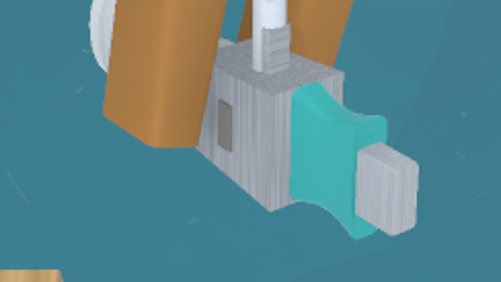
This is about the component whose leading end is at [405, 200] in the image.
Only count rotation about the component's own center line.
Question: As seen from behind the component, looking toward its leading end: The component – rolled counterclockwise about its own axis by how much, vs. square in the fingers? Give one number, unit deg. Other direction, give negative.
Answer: -15.1
